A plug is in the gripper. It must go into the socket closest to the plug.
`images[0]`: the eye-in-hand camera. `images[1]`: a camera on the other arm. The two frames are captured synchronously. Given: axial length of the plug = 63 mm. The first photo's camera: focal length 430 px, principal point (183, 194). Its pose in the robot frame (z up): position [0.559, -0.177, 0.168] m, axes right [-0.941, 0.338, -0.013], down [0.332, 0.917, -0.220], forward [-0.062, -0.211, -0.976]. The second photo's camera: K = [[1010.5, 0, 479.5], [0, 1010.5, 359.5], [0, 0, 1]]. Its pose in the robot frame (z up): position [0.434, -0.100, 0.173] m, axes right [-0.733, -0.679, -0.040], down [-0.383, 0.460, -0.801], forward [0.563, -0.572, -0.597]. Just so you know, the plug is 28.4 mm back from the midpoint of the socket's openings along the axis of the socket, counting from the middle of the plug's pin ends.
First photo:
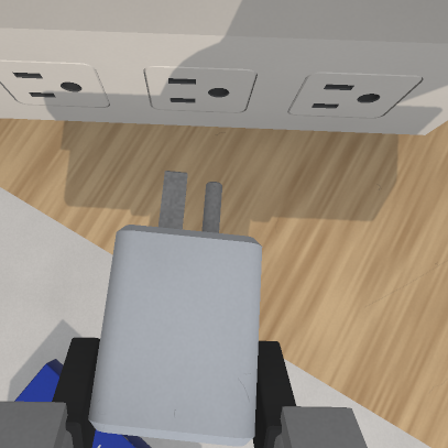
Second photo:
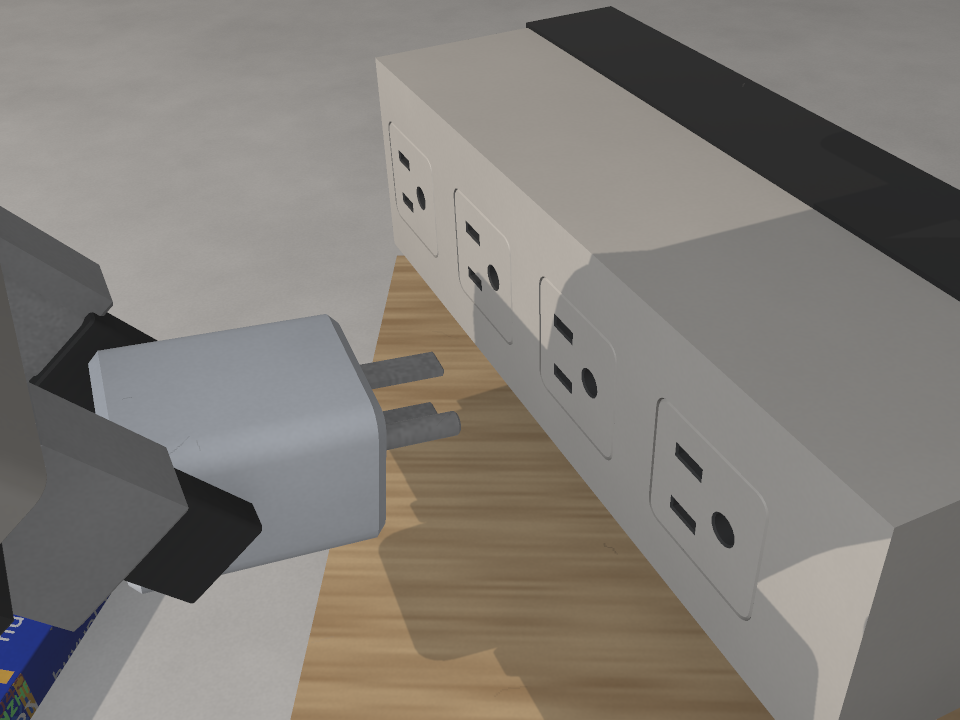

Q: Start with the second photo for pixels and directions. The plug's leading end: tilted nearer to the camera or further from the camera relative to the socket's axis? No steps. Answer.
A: further
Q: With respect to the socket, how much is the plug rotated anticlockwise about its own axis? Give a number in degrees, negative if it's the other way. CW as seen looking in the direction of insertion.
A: -2
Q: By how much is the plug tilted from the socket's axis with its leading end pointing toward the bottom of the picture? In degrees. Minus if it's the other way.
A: 6
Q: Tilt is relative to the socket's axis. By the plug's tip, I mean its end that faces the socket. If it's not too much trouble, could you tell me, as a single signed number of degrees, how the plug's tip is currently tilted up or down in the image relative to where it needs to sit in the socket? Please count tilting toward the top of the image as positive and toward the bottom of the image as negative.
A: -6°
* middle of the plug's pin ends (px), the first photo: (194, 181)
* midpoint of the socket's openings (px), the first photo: (199, 92)
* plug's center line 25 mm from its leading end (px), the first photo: (185, 268)
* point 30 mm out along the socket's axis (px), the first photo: (195, 187)
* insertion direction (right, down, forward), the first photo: [0.05, -0.97, 0.22]
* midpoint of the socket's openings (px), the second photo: (574, 367)
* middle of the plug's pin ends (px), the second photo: (446, 404)
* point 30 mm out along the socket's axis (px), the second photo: (440, 410)
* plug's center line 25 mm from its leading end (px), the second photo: (322, 429)
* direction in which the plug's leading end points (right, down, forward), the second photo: [0.93, -0.17, 0.33]
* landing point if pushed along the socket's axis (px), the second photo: (574, 363)
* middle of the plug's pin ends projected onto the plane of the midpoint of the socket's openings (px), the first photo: (198, 90)
